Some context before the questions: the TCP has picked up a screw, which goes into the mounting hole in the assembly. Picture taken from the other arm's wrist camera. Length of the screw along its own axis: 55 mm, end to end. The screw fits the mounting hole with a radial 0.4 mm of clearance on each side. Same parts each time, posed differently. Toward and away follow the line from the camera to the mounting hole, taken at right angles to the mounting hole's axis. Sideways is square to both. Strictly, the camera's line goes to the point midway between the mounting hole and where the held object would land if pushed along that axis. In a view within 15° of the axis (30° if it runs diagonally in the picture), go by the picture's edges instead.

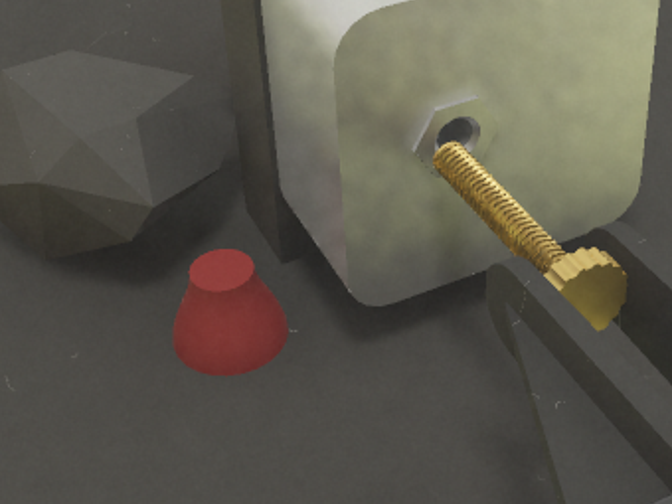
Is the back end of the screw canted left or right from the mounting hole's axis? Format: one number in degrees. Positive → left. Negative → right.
-1

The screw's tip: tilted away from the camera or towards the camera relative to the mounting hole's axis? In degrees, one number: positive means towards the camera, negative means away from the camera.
0
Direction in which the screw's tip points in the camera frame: [-0.51, -0.53, 0.68]

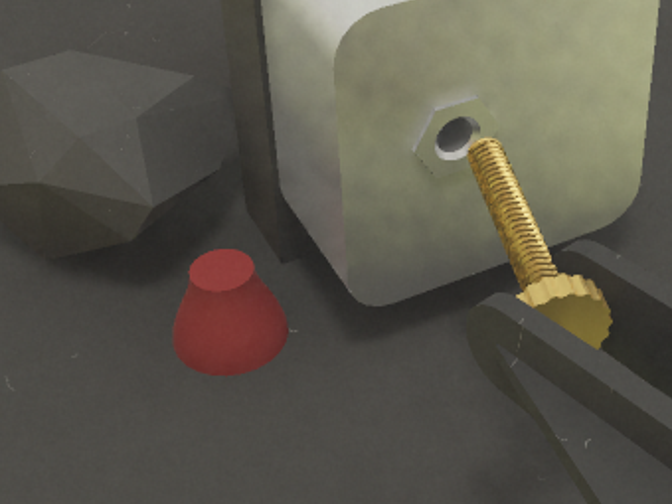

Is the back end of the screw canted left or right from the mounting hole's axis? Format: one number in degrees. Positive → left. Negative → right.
12
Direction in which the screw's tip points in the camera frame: [-0.27, -0.62, 0.74]

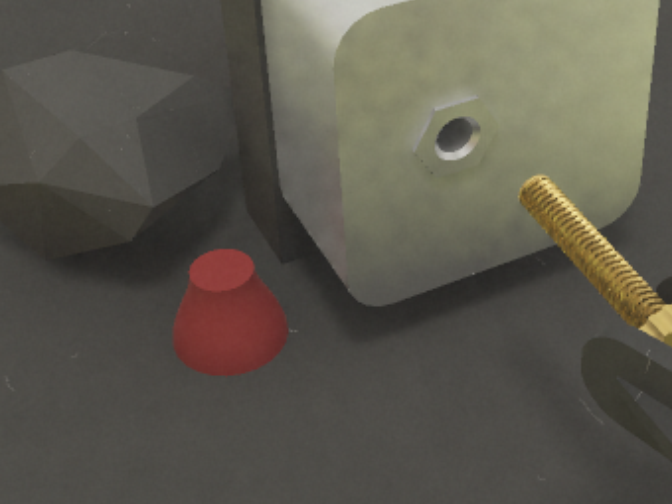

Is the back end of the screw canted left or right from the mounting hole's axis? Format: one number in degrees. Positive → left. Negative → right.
1

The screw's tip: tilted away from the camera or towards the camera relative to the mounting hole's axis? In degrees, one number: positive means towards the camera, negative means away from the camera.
-1
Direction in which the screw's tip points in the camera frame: [-0.48, -0.54, 0.69]

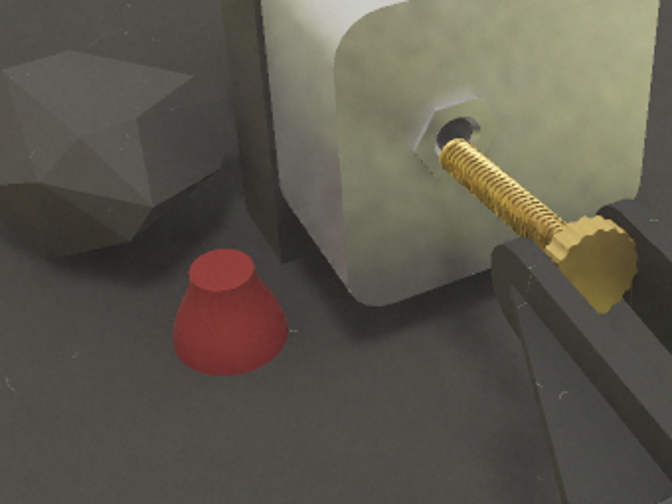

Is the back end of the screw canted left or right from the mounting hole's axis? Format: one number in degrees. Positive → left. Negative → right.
-5

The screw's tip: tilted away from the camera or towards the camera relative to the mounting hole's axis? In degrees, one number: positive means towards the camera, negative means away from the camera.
-7
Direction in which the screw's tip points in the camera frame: [-0.50, -0.42, 0.76]

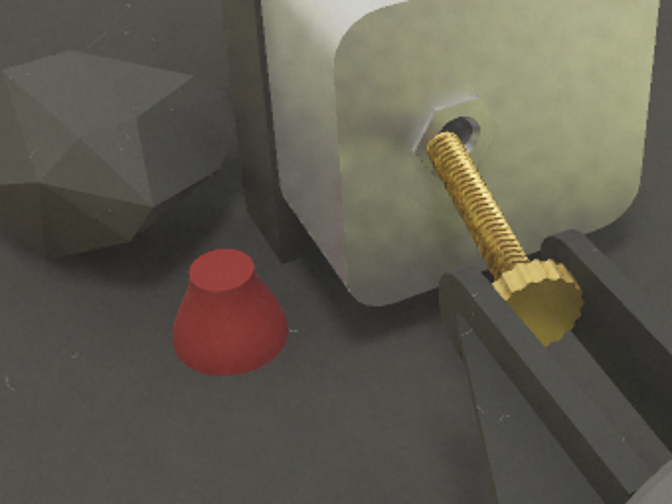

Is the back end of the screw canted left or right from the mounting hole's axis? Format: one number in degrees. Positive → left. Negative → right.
8
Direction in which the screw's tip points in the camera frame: [-0.36, -0.61, 0.71]

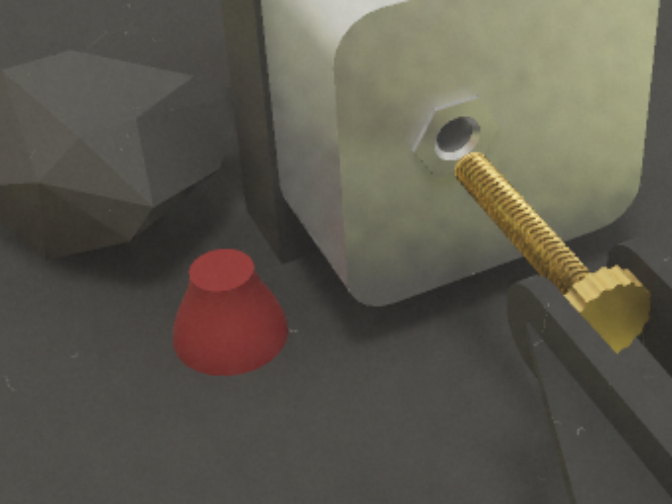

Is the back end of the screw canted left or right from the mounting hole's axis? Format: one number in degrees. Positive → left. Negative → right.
0

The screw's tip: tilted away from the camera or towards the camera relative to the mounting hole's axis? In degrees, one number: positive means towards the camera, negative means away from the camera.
0
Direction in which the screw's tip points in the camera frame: [-0.50, -0.55, 0.67]

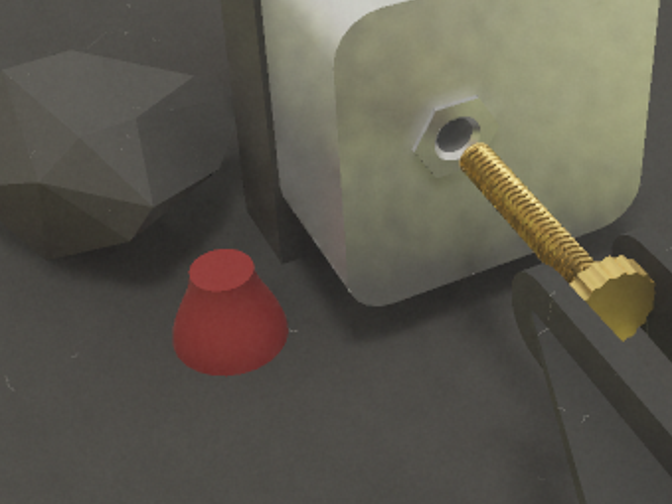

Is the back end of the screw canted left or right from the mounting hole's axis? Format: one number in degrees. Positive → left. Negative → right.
0

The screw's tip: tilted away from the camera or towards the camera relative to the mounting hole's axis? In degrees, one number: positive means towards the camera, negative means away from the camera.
0
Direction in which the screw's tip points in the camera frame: [-0.49, -0.55, 0.67]

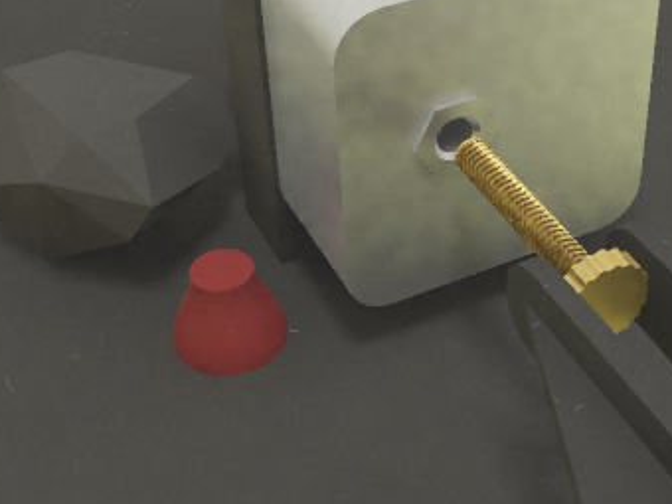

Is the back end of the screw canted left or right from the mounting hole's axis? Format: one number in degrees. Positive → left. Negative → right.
0

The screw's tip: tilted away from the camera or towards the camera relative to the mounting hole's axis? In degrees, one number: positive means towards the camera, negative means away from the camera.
0
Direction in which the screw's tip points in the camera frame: [-0.50, -0.55, 0.67]
